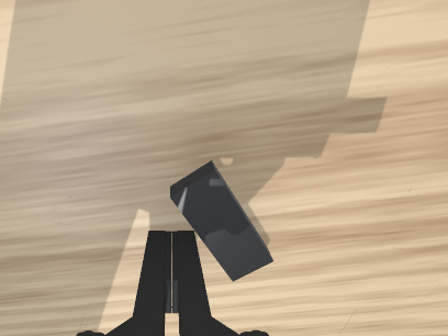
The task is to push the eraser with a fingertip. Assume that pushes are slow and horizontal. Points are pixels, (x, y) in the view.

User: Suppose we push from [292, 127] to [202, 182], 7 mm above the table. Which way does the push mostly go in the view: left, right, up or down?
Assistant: left

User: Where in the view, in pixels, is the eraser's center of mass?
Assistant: [222, 224]

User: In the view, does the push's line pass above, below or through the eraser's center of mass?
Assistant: Above it

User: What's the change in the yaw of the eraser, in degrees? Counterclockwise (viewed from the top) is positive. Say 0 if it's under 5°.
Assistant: 30
